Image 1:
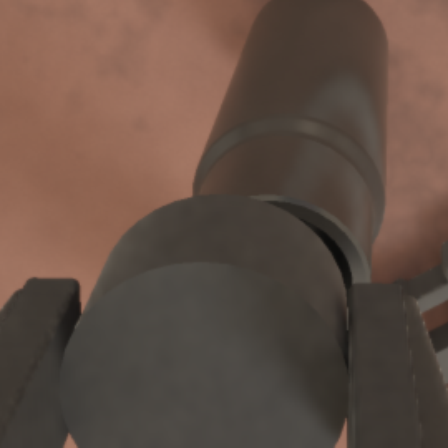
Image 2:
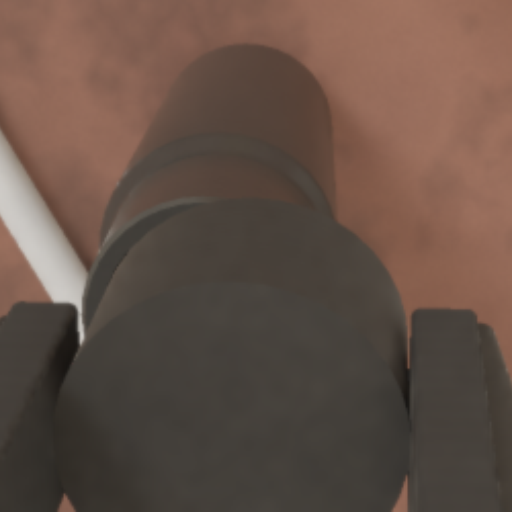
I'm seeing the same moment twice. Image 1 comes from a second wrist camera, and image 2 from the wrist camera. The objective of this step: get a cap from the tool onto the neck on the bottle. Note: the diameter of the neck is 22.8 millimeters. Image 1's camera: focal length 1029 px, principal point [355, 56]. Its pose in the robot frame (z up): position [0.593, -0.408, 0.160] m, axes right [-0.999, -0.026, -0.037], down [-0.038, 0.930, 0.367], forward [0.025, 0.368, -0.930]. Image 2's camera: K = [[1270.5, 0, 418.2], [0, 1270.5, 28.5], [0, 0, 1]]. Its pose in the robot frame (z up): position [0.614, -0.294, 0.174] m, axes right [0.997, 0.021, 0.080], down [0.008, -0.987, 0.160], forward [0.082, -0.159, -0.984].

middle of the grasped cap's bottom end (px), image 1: [222, 308]
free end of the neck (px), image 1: [272, 283]
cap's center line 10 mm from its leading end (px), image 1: [212, 358]
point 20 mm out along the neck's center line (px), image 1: [249, 400]
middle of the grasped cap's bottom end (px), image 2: [254, 339]
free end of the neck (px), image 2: [204, 314]
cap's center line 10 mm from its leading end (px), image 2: [241, 400]
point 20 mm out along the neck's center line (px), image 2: [182, 412]
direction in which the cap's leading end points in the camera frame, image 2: [-0.02, -0.27, 0.96]
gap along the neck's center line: 5.5 mm
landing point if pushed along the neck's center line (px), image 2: [256, 315]
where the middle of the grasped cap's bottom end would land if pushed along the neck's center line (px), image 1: [230, 280]
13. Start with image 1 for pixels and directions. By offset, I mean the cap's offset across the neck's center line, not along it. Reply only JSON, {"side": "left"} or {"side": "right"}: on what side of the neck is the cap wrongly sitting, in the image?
{"side": "left"}
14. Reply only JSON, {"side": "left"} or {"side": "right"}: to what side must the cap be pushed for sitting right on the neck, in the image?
{"side": "right"}
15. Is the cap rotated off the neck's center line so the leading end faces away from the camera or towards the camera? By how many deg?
7° away
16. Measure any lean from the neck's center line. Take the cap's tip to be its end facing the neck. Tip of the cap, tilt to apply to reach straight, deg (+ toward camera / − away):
7°
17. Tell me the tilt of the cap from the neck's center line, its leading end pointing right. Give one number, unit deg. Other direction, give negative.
-2
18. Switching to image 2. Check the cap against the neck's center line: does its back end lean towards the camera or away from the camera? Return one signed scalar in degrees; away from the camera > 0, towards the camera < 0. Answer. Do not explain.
7
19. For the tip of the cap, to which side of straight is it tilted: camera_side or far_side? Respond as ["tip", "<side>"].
["tip", "camera_side"]
